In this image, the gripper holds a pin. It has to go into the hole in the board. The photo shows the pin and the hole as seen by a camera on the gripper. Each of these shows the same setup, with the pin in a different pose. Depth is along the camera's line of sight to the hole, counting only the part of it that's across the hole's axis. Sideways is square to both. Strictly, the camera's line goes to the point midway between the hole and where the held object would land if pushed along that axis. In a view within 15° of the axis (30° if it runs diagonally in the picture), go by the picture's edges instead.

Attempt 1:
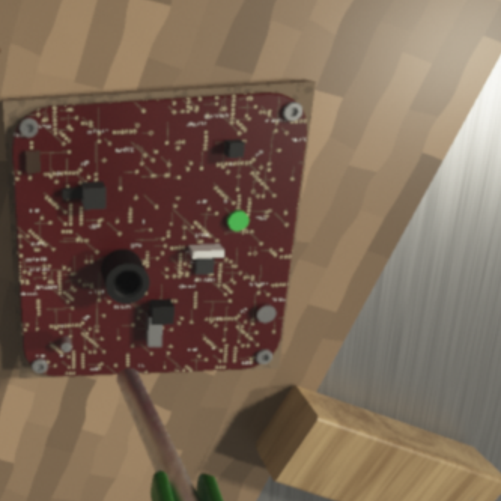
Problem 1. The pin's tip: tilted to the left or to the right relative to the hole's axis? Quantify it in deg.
5° left

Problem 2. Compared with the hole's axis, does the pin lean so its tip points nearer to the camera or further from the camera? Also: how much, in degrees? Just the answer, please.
2° nearer

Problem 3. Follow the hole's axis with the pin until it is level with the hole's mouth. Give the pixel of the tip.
(120, 351)

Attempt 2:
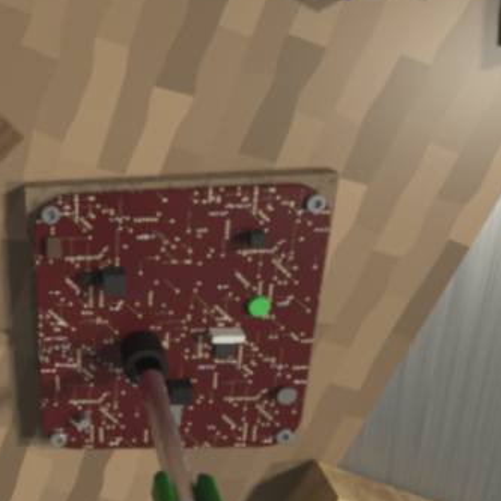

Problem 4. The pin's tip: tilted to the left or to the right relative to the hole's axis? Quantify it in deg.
0°

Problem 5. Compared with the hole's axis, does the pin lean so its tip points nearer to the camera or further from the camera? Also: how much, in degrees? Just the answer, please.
0°

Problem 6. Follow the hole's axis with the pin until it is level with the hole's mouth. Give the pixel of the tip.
(148, 369)

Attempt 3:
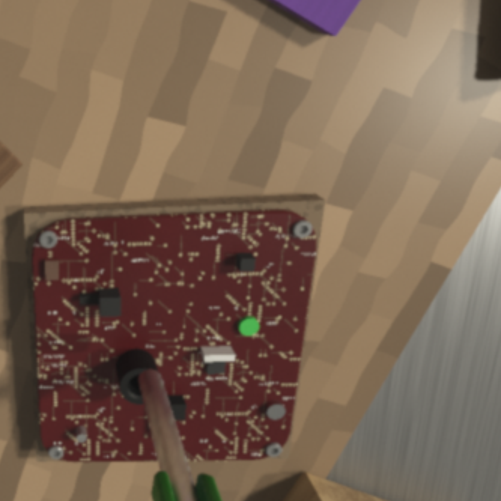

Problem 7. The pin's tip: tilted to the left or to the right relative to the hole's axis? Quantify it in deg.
0°

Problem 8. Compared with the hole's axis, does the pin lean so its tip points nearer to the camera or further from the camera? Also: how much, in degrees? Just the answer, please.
0°

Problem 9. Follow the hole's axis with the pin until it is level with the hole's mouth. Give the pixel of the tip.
(144, 361)

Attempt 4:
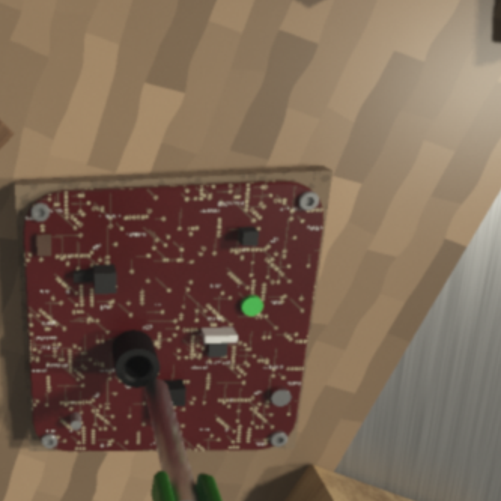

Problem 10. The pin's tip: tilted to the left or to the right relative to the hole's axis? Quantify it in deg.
1° right

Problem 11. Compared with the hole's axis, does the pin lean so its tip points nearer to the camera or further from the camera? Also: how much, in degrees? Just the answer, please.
3° further

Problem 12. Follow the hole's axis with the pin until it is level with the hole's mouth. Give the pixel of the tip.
(154, 383)
